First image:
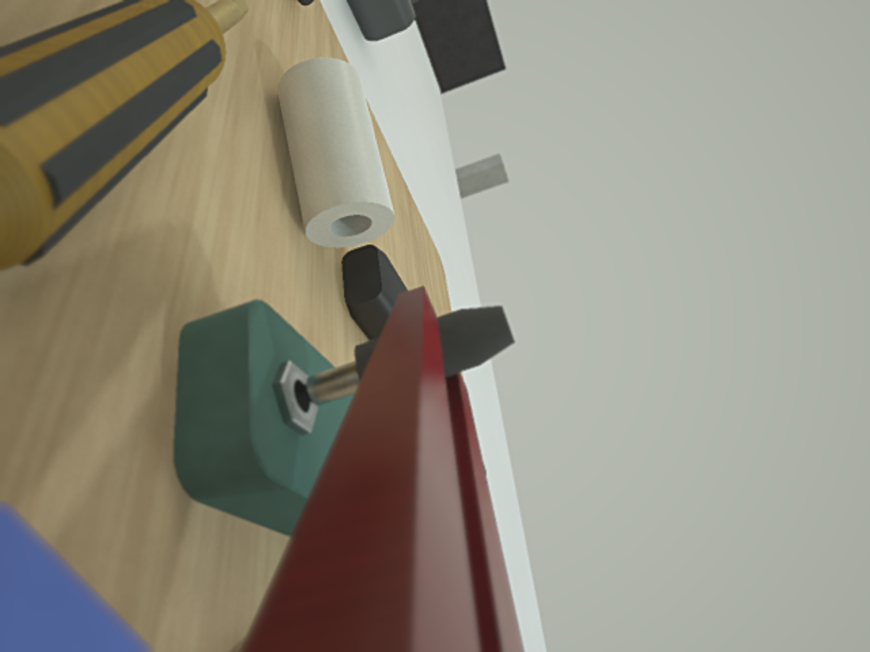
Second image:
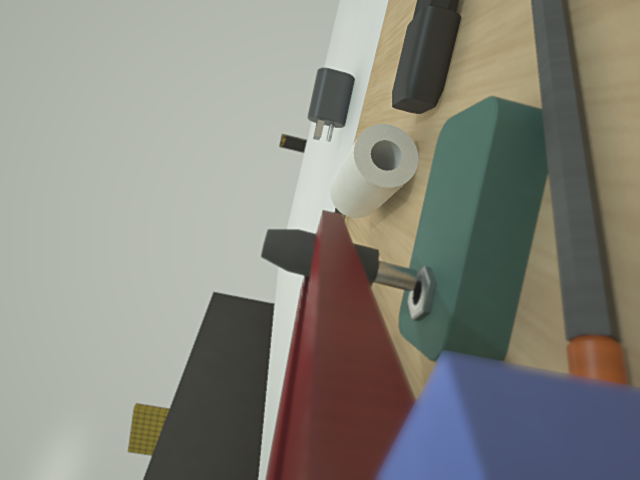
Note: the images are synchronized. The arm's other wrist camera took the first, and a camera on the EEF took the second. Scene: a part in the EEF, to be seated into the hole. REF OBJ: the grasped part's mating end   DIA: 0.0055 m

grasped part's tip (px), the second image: (416, 281)
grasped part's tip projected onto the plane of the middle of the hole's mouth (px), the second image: (417, 281)
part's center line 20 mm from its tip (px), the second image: (336, 261)
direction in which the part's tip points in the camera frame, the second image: [0.97, 0.25, 0.06]
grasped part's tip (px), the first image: (309, 392)
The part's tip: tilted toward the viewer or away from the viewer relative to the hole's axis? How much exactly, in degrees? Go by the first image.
toward, 4°
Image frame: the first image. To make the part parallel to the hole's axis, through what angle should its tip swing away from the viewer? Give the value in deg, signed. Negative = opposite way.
4
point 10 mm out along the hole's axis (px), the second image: (377, 284)
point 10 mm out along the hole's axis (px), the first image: (354, 380)
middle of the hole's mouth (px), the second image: (417, 292)
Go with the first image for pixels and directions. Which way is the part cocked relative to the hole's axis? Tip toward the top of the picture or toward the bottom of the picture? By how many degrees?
down, 2°
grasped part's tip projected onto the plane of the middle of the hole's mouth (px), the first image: (307, 393)
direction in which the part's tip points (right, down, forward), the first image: [-0.94, 0.33, 0.11]
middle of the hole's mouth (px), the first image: (301, 396)
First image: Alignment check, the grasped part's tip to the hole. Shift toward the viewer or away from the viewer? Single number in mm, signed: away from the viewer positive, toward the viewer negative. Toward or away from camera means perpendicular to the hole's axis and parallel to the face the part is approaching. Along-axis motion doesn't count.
-3
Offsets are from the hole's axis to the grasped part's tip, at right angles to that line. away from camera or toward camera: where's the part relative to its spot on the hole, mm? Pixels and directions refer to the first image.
away from camera, 3 mm
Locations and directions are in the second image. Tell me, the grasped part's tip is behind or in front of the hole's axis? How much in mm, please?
behind, 1 mm
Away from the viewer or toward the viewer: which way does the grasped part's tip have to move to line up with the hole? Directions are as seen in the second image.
toward
